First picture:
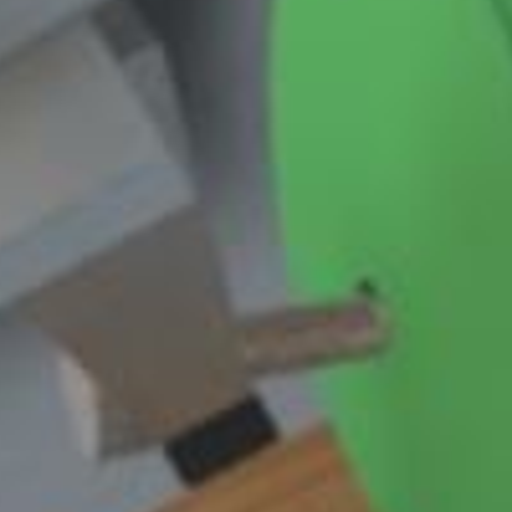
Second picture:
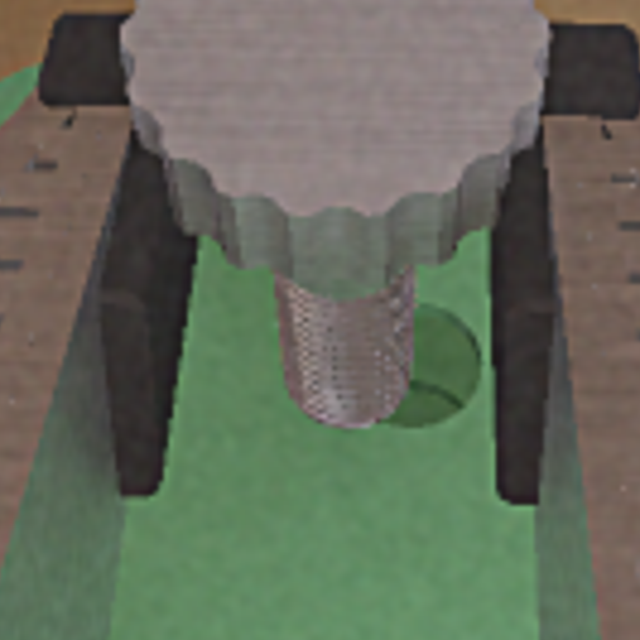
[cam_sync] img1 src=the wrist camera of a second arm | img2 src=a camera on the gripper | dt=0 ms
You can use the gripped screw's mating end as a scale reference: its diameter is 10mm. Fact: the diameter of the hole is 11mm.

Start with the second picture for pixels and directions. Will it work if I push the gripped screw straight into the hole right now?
No. Move the gripped screw 4.9 mm right and 1.4 mm farther from the camera. Then push it straight in.
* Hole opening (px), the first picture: (370, 314)
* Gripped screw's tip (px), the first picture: (374, 324)
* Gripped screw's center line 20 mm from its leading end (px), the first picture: (243, 348)
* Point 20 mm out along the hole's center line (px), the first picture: (242, 340)
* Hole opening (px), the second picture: (411, 363)
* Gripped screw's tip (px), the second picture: (348, 374)
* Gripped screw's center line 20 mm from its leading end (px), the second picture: (343, 246)
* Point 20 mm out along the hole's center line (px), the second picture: (412, 231)
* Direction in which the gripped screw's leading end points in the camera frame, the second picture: [-0.02, 0.44, 0.90]
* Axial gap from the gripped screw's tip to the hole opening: 1.4 mm
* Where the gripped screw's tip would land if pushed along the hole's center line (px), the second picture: (348, 382)
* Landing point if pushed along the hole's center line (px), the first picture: (383, 322)
